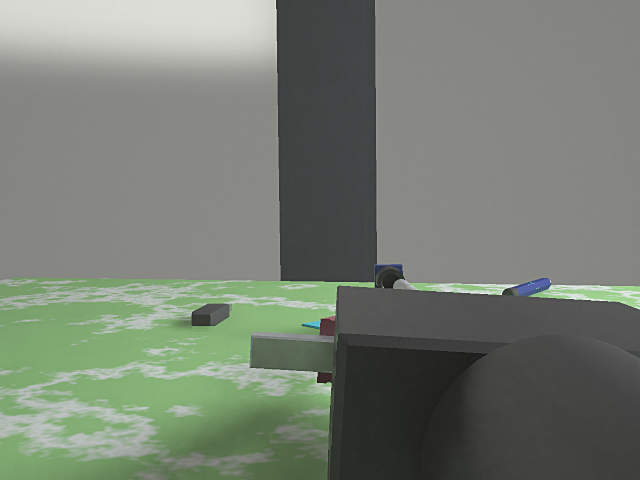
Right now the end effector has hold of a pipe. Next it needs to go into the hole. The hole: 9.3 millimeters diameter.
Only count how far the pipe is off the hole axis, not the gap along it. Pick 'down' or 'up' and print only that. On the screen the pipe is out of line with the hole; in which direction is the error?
up
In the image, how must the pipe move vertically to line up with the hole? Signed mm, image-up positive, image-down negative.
-3.1 mm
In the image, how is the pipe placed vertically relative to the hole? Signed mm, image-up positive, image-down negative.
+3.1 mm
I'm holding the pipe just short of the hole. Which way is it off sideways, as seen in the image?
Right.
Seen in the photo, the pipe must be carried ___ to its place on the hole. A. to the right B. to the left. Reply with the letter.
B
